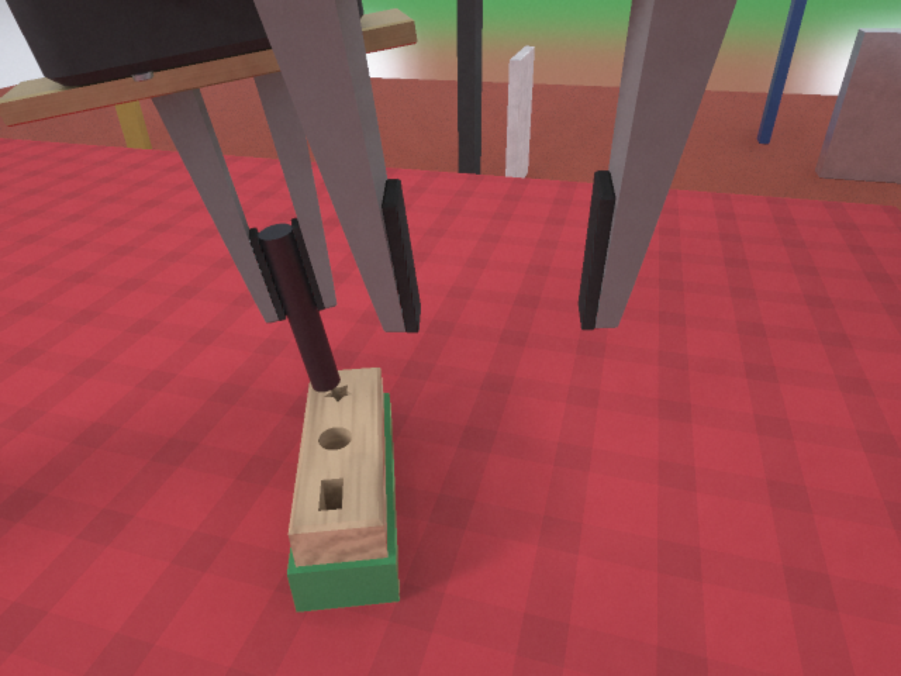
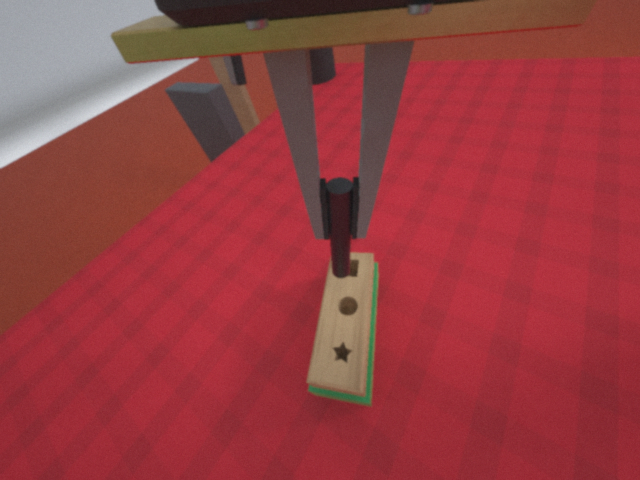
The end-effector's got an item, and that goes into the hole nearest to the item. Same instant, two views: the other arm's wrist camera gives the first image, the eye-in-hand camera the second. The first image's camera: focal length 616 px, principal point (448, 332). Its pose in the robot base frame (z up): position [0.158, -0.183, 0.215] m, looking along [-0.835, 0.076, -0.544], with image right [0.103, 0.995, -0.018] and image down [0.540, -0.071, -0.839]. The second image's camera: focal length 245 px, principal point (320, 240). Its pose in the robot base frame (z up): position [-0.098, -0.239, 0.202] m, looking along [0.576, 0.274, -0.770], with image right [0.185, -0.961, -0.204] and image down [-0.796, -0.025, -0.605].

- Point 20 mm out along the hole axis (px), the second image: (344, 293)
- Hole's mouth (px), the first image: (335, 438)
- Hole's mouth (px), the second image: (347, 305)
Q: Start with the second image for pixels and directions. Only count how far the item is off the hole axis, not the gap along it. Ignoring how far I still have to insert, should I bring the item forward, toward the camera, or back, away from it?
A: I should bring it forward.
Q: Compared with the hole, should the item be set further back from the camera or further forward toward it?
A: Further forward
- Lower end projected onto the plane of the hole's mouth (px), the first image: (337, 450)
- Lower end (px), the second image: (340, 270)
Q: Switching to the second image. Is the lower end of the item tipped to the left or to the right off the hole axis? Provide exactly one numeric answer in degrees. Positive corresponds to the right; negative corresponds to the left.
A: -8
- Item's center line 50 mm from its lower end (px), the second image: (339, 208)
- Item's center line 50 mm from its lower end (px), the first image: (287, 266)
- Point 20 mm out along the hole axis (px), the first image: (329, 400)
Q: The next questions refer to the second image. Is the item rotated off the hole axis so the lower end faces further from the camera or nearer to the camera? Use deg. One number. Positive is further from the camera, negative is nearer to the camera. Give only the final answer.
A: 0
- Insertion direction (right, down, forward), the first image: [0.02, 0.84, 0.54]
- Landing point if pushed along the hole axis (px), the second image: (347, 295)
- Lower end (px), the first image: (326, 382)
